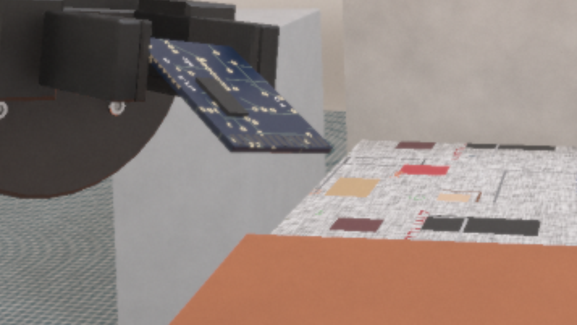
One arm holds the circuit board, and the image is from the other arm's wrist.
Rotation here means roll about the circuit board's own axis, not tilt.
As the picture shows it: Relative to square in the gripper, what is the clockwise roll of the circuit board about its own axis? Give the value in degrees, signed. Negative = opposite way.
5
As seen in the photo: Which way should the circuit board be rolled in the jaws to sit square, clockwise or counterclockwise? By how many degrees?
counterclockwise, 5 degrees
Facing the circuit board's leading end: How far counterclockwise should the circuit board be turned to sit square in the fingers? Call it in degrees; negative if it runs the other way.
5
